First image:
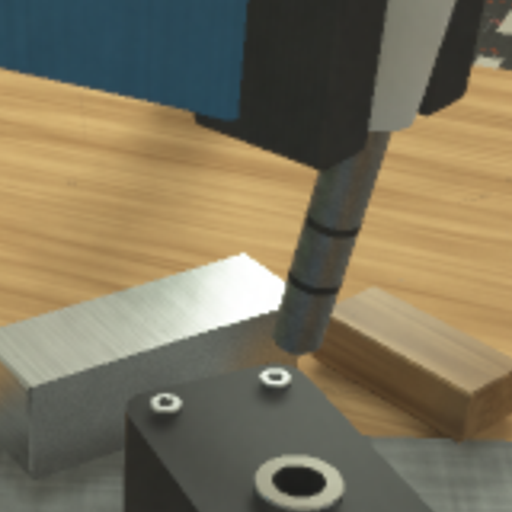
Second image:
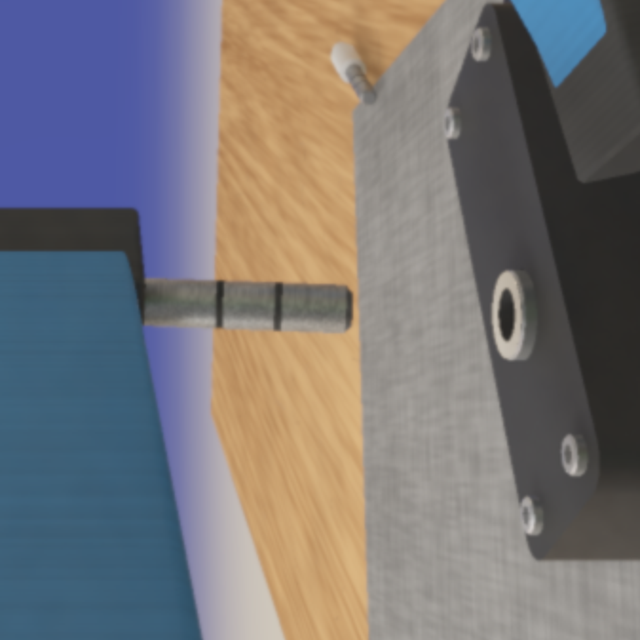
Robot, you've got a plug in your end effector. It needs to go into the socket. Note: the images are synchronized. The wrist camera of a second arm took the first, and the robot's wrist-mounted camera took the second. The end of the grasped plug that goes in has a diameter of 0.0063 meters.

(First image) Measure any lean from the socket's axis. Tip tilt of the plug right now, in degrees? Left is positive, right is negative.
+9°
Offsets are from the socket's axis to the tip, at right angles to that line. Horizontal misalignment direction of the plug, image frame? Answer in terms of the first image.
left
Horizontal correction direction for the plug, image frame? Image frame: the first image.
right
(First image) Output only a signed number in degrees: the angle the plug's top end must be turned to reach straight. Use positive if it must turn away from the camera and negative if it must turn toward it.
2
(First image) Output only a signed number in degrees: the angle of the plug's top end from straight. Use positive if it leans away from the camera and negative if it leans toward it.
-2
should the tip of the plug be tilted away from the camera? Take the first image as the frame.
no
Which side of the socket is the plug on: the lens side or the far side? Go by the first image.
the lens side
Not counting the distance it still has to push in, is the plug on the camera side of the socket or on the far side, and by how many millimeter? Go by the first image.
On the camera side, 0.8 mm.
